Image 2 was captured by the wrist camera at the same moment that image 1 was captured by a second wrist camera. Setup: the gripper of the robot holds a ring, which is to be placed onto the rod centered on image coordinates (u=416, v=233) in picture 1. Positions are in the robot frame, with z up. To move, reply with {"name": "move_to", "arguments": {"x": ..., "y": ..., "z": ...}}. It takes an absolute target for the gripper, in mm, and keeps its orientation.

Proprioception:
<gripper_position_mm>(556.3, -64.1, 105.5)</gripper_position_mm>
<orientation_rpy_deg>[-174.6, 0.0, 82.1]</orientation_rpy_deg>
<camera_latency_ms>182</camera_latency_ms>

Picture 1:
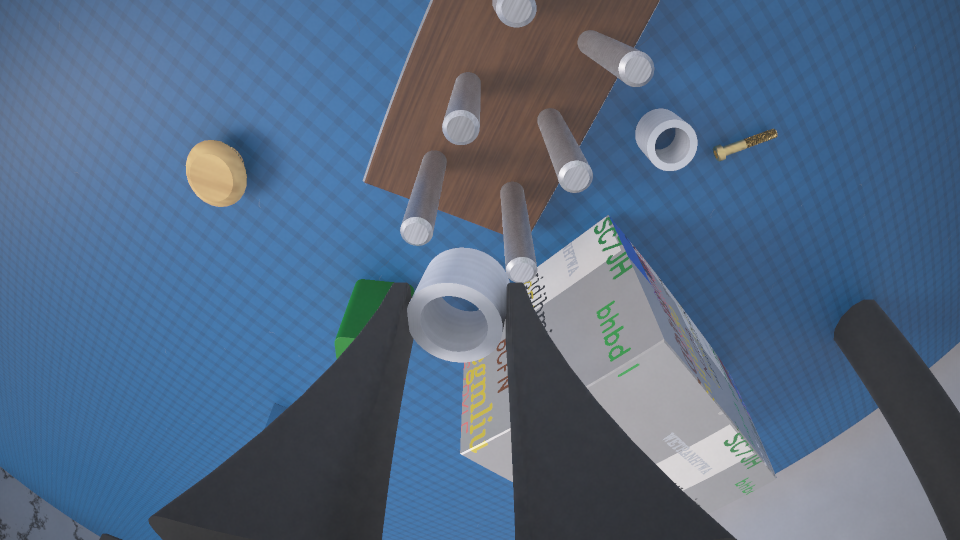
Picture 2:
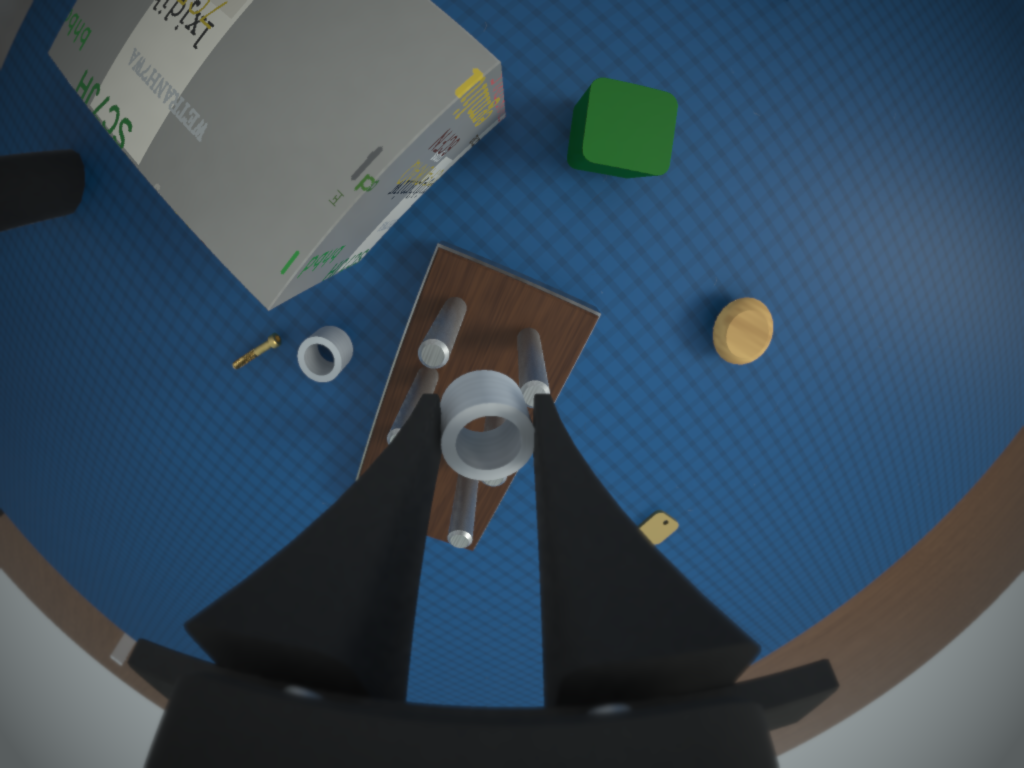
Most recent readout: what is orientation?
[-174.6, 0.0, 82.1]
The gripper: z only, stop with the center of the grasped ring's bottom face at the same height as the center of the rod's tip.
{"name": "move_to", "arguments": {"x": 556.3, "y": -64.1, "z": 86.7}}
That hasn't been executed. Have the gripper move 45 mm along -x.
{"name": "move_to", "arguments": {"x": 511.3, "y": -64.1, "z": 105.5}}
